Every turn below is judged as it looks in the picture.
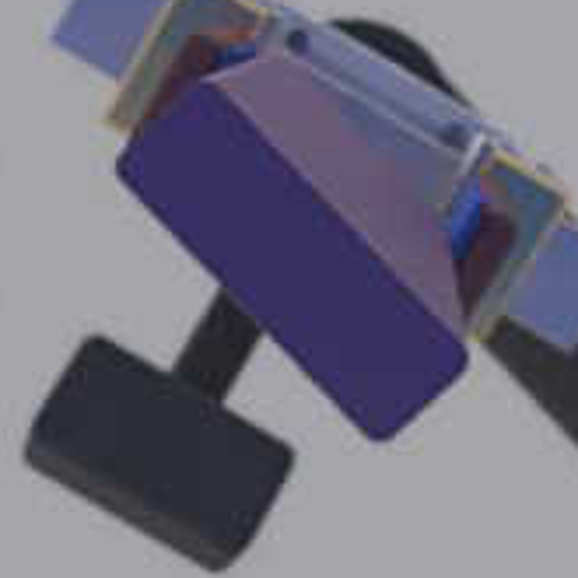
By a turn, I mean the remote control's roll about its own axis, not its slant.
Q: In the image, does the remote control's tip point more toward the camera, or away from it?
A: Toward
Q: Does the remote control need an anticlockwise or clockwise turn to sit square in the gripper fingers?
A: Anticlockwise
